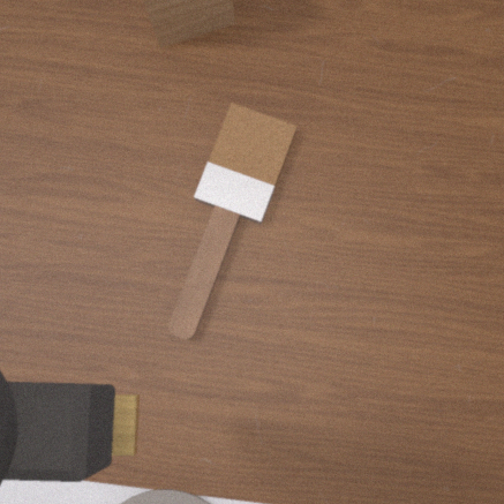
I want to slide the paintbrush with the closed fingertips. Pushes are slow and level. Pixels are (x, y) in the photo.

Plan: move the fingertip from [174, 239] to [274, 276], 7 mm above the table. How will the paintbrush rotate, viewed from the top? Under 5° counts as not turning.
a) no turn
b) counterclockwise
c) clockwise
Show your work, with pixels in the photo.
In the photo, it goes mostly right.
The center of mass is at [230, 204].
The push's line passes below the center of mass.
Pushing right, below the center of mass, turns it counterclockwise.
Answer: b
